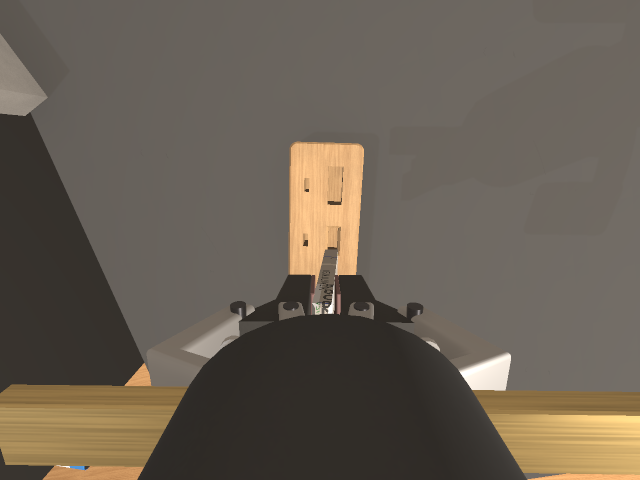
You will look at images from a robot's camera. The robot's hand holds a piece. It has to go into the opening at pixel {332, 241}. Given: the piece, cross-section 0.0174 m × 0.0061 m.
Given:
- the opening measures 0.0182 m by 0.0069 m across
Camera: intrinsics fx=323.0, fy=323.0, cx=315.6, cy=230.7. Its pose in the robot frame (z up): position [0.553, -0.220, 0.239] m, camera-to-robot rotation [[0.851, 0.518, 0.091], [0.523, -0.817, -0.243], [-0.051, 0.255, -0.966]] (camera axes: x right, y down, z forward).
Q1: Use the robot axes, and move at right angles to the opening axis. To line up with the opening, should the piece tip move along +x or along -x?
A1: +x
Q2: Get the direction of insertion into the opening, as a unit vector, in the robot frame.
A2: [0.00, 0.00, -1.00]
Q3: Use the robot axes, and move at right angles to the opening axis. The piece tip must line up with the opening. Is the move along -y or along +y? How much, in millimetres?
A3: -y, 6.3 mm
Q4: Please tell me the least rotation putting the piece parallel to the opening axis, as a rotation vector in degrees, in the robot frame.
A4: [-2, 2, 0]
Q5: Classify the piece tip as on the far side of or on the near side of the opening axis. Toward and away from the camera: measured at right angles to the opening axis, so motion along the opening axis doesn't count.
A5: Near side
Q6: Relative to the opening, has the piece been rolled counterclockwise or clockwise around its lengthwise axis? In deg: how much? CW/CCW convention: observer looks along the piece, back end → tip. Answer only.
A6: Counterclockwise, 1.7 degrees
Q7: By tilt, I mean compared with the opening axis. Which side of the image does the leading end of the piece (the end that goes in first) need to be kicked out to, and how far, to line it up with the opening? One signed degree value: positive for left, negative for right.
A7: 2.9°
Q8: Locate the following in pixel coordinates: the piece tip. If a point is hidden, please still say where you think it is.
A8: (331, 266)
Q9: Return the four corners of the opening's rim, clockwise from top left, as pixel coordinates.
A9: (328, 228), (338, 228), (337, 253), (327, 253)
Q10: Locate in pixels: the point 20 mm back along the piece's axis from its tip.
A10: (328, 283)
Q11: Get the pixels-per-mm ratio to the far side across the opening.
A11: 1.4
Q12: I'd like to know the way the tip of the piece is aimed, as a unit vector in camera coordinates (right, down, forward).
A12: [0.10, -0.26, 0.96]
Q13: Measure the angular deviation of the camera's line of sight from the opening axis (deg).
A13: 16.5 degrees
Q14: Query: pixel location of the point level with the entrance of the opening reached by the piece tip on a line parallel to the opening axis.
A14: (331, 230)
